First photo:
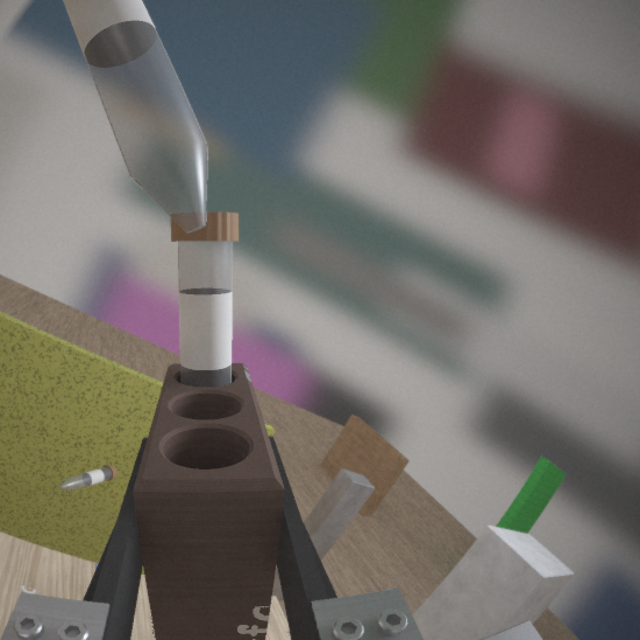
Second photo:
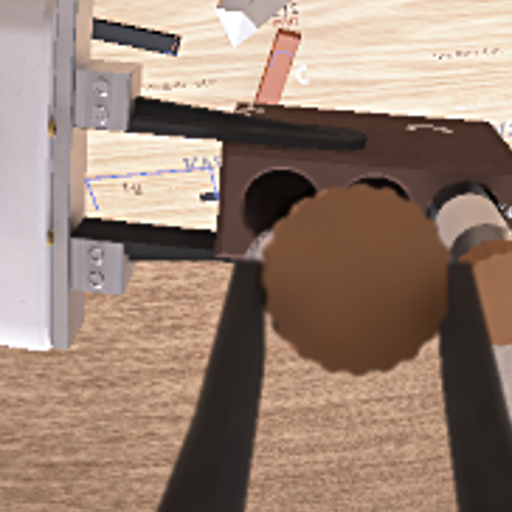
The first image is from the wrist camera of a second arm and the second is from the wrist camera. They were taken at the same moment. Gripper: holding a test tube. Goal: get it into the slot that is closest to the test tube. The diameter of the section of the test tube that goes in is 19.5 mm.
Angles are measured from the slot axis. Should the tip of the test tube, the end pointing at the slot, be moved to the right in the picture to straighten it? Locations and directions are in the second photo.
Yes

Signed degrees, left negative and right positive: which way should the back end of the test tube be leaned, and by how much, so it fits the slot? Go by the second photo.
-5°

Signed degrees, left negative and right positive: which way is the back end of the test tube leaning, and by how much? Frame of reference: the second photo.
+5°

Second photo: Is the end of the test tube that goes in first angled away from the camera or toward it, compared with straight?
away

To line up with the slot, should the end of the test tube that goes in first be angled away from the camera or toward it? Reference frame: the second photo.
toward

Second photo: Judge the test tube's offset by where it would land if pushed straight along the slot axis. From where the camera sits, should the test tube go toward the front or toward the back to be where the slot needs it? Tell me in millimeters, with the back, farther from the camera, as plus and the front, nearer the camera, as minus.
+2 mm
